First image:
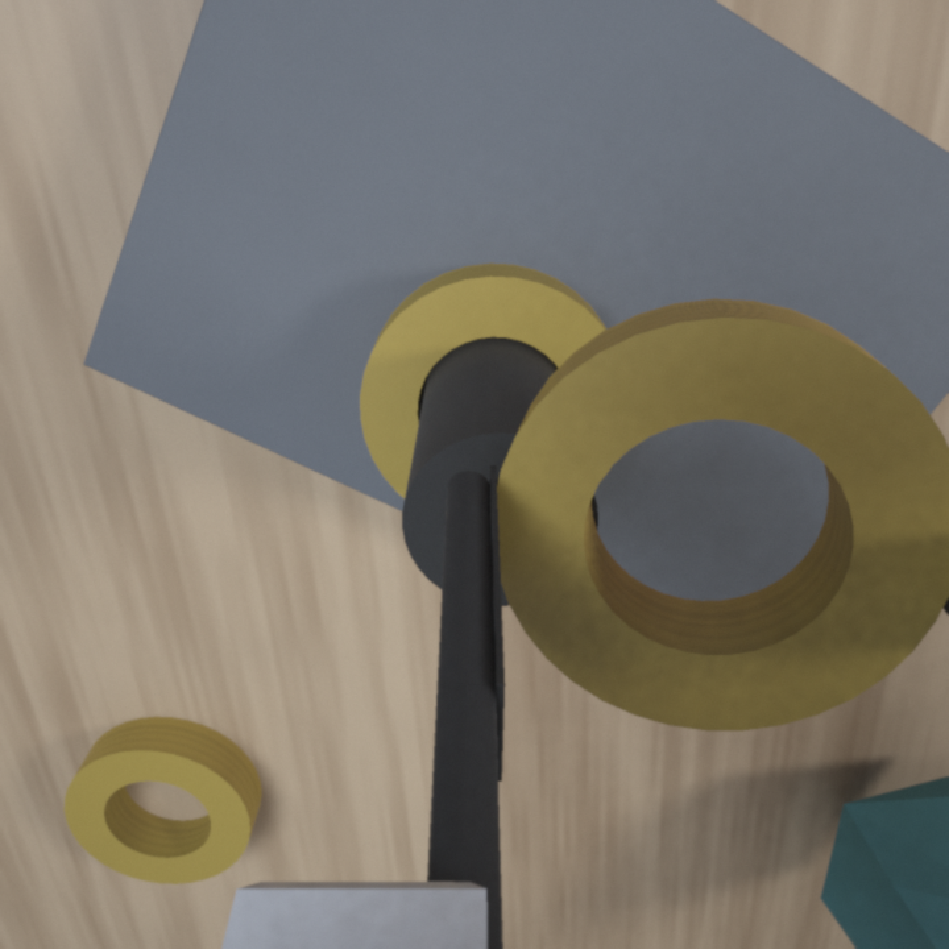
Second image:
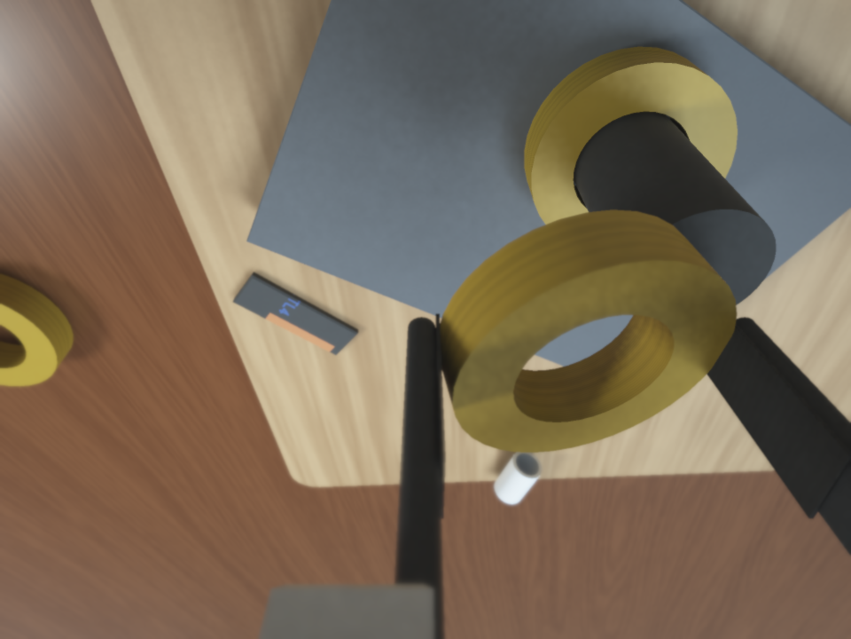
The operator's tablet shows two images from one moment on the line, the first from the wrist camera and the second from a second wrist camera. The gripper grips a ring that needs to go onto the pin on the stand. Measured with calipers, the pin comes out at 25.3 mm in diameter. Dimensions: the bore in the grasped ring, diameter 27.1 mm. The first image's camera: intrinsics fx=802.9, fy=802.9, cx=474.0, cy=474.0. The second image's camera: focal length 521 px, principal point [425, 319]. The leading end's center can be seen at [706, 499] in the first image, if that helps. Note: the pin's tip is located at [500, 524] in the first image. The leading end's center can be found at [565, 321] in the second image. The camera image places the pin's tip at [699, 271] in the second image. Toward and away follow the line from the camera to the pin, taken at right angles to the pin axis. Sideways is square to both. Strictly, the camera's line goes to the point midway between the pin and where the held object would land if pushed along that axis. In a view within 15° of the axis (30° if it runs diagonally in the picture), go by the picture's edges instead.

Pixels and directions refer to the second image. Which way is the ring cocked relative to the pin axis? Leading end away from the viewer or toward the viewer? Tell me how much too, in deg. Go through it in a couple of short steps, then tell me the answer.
Leading end at [565, 321]
10 mm back along its center line: [587, 364]
If it were straight, that would be at [577, 362]
The difference has a component of 6.6 px away from the viewer
At about 4.14 px/mm, that's 6.6 / 4.14 = 1.6 mm
Its tail end leans asin(1.6 / 10) = 9° that way, so its leading end points toward the viewer
Answer: Toward, 9°
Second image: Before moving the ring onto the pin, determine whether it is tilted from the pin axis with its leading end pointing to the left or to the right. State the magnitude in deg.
Left, 7°
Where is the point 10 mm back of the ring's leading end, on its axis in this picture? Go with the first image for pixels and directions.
[712, 535]
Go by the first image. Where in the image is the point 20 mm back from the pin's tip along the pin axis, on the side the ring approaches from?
[504, 613]
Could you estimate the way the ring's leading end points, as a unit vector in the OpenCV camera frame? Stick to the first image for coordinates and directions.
[0.20, -0.35, 0.92]
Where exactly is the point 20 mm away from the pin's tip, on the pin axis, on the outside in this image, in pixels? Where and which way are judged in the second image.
[751, 351]
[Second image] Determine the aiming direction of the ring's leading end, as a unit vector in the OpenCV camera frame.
[-0.20, -0.70, 0.68]
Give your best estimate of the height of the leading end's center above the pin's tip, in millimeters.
5.9 mm
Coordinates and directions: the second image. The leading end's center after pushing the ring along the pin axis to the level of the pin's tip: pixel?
[558, 300]
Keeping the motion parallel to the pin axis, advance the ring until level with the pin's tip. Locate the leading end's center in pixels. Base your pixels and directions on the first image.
[693, 478]
